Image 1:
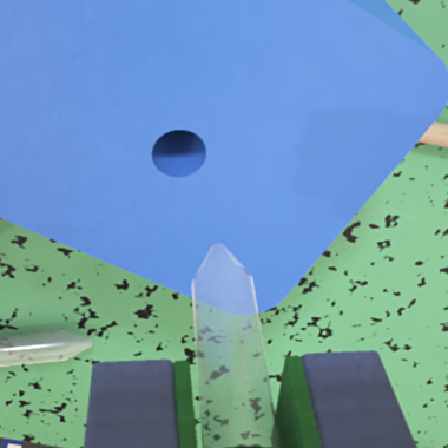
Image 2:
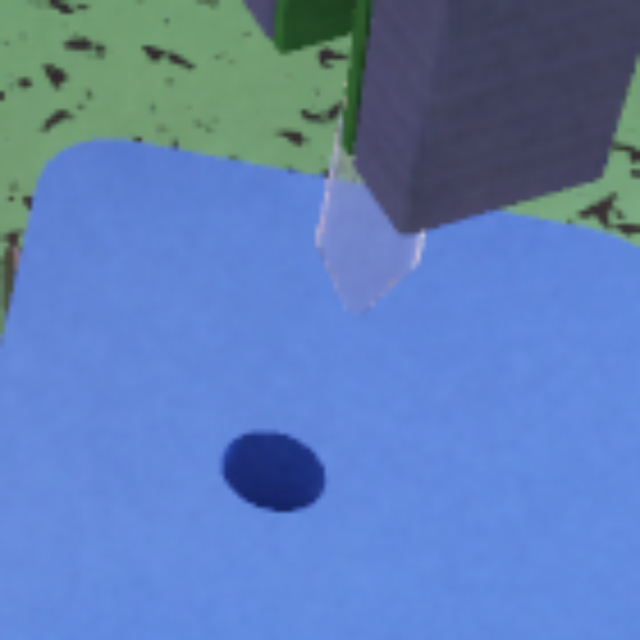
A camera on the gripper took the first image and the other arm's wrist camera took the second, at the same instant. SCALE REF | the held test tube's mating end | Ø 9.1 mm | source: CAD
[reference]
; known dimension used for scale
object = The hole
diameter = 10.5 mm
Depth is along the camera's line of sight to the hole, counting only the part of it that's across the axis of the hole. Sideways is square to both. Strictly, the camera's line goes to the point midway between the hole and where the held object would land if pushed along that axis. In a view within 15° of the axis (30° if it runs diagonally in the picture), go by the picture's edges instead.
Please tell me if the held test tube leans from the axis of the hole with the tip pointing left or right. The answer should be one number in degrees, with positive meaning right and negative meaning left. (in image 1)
2

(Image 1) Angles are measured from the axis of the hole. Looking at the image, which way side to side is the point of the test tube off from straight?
Right

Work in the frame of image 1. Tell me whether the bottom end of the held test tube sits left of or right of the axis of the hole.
right

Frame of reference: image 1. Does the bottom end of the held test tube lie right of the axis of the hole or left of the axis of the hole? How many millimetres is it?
right, 4.0 mm

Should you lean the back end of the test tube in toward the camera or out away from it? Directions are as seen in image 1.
toward

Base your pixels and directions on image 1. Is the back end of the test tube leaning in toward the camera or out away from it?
away
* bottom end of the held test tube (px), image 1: [218, 249]
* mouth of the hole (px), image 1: [179, 153]
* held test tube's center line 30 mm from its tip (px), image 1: [236, 409]
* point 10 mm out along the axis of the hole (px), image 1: [182, 181]
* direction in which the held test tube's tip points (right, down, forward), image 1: [-0.02, -0.59, 0.80]
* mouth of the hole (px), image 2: [273, 471]
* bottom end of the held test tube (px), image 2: [355, 305]
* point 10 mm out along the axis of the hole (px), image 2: [292, 409]
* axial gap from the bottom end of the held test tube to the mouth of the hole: 30.1 mm
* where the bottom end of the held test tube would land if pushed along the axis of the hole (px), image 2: [290, 501]
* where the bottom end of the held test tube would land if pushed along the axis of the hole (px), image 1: [200, 153]

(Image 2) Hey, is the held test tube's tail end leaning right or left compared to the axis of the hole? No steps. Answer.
left

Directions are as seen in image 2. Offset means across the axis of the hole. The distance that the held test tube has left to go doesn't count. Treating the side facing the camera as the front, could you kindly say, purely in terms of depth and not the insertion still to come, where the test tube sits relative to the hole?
In front of it

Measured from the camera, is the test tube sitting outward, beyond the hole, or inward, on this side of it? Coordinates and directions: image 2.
Inward
